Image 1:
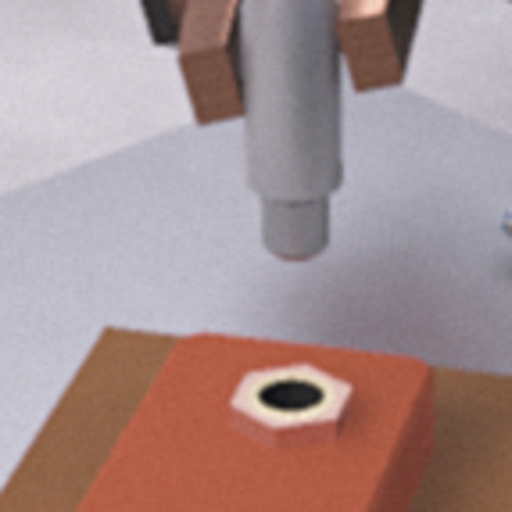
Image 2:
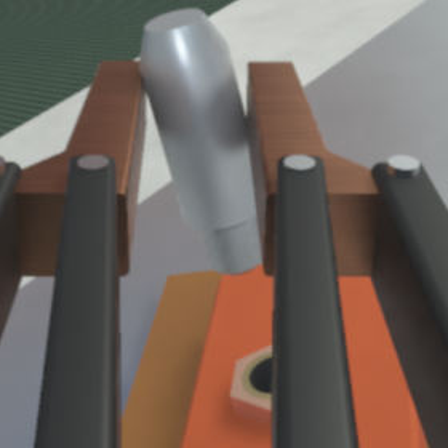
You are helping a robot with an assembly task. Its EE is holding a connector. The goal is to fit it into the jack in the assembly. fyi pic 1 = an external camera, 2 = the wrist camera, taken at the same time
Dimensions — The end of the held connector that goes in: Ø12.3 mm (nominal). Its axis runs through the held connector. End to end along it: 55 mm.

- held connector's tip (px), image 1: (295, 250)
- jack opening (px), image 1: (291, 395)
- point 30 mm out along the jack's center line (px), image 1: (287, 249)
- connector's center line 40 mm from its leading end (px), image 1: (291, 47)
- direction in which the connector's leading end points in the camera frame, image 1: [0.04, 0.93, 0.35]
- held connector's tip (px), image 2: (240, 263)
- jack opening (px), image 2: (276, 374)
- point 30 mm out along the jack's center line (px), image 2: (246, 261)
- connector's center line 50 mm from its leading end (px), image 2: (180, 43)
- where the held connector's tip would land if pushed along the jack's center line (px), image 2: (270, 375)
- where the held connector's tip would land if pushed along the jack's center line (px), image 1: (298, 395)
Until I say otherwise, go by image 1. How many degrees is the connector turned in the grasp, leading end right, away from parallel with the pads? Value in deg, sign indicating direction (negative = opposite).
-14
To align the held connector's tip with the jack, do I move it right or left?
left
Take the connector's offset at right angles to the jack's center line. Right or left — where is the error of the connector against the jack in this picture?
Right
